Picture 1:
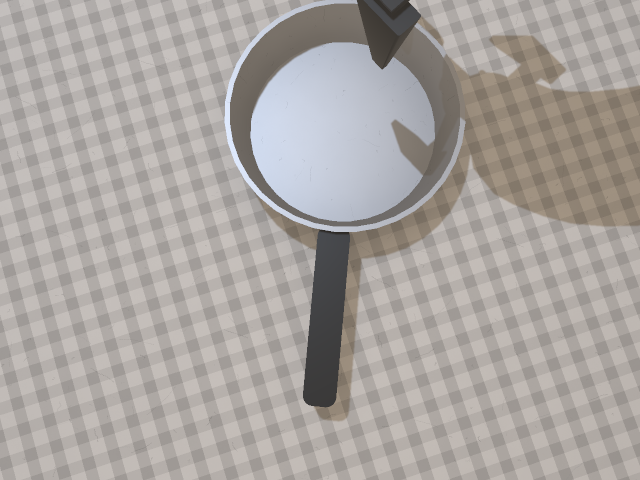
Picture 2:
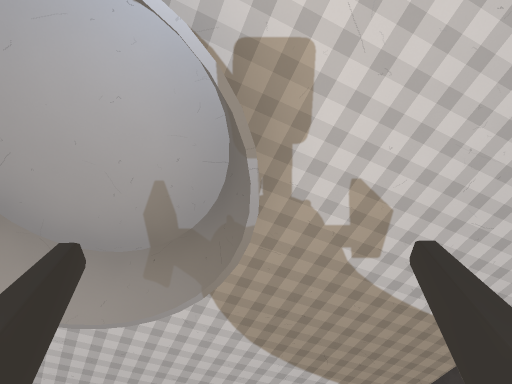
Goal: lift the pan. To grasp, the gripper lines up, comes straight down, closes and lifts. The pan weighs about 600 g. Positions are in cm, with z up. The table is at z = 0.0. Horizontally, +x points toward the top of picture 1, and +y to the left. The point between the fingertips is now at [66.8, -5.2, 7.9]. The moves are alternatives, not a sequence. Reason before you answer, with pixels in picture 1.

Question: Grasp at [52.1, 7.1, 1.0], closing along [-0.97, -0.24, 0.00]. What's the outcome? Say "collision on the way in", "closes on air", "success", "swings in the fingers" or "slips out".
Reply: Open fingertips: [237, 192] and [266, 315]
Their height above the table: 1.0 cm
Way in: a finger hits the pan at [239, 169].
Answer: collision on the way in

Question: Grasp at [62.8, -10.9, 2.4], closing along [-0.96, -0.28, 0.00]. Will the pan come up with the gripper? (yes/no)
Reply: Open fingertips: [481, 43] and [521, 162]
Their height above the table: 2.4 cm
Way in: clear.
Between the pads: nothing. They close 2.7 cm to the side of it.
Answer: no
